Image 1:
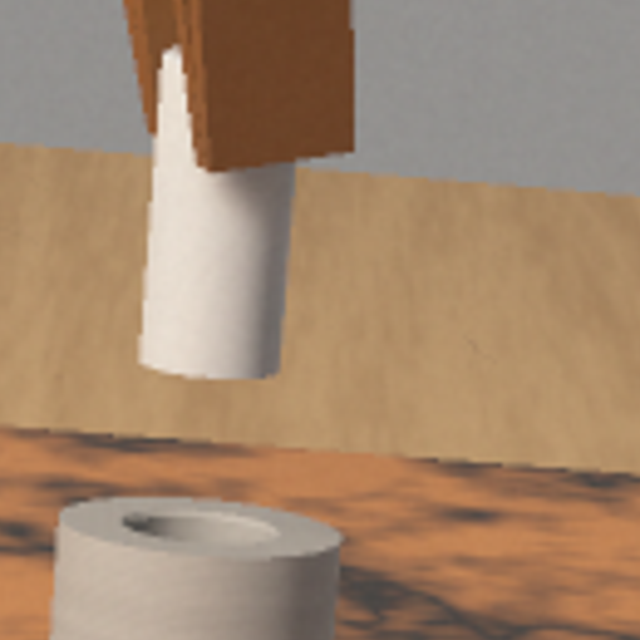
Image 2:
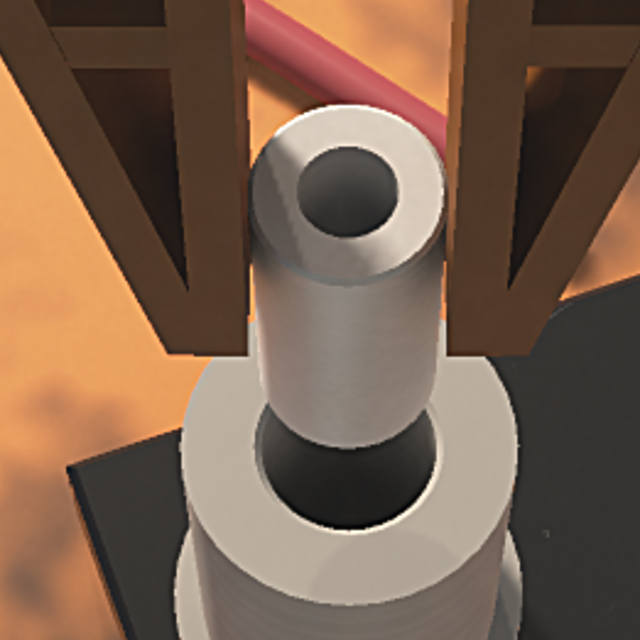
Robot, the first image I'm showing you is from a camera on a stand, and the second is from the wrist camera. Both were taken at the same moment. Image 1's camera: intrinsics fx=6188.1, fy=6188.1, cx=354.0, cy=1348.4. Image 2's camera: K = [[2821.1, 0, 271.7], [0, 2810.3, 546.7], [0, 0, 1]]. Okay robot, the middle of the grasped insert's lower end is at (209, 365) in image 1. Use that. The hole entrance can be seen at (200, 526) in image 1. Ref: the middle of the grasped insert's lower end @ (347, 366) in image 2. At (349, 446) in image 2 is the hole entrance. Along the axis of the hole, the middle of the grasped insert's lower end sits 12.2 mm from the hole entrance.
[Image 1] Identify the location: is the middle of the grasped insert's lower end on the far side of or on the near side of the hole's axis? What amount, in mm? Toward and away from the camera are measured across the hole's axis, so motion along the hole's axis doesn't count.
0.2 mm to the near side
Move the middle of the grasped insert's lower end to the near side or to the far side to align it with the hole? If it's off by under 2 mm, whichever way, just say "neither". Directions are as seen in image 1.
neither
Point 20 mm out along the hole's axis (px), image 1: (220, 261)
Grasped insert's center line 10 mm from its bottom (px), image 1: (220, 231)
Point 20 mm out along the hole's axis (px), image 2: (349, 315)
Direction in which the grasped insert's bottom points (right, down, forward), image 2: [0.02, 0.34, 0.94]
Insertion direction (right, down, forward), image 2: [0.02, 0.34, 0.94]
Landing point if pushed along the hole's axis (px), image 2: (347, 442)
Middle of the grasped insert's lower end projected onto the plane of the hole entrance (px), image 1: (197, 527)
